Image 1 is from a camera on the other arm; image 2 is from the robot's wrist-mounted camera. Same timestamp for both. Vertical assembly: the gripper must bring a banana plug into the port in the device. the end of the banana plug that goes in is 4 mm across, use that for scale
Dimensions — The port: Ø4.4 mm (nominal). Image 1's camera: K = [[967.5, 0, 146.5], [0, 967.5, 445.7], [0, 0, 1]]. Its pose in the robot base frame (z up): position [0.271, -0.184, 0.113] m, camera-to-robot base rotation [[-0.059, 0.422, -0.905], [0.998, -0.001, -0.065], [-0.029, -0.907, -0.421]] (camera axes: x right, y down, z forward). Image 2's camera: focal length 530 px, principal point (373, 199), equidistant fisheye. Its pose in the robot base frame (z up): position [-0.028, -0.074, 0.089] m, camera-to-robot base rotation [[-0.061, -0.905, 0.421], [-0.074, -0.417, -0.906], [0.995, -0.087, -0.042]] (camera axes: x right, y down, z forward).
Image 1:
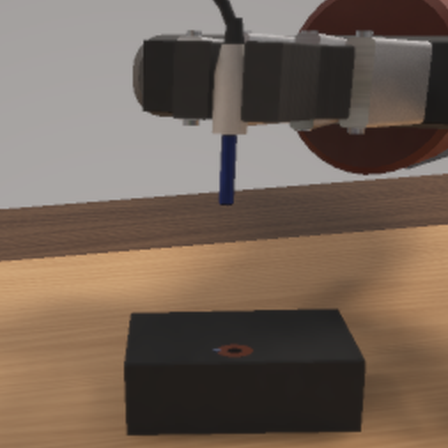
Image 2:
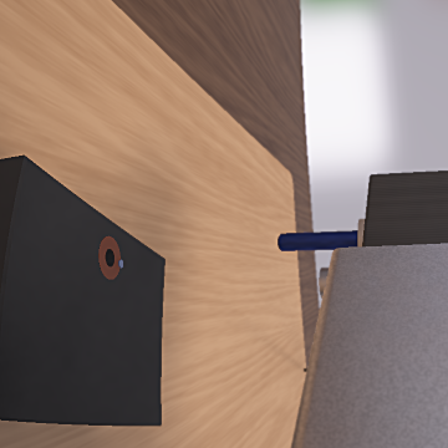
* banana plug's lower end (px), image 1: (226, 205)
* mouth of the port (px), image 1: (234, 350)
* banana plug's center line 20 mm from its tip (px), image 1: (229, 125)
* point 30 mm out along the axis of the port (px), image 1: (235, 245)
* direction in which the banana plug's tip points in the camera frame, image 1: [-0.02, 0.93, 0.37]
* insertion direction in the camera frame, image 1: [0.03, 0.91, 0.42]
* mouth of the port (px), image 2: (109, 257)
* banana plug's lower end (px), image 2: (279, 242)
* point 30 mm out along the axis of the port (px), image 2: (227, 250)
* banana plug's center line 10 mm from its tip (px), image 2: (323, 240)
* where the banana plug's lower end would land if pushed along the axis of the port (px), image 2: (116, 253)
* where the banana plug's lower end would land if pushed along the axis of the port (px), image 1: (225, 353)
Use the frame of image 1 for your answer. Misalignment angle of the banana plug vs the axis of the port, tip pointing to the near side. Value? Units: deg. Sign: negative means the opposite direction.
4
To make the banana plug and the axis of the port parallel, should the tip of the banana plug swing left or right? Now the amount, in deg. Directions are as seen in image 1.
right, 2°
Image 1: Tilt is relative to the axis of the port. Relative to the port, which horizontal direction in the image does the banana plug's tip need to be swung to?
Right
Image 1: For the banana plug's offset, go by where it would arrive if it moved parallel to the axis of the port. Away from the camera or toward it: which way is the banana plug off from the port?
toward
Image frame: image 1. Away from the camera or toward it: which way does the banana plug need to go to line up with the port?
away
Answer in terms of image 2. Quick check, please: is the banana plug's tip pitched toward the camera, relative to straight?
No
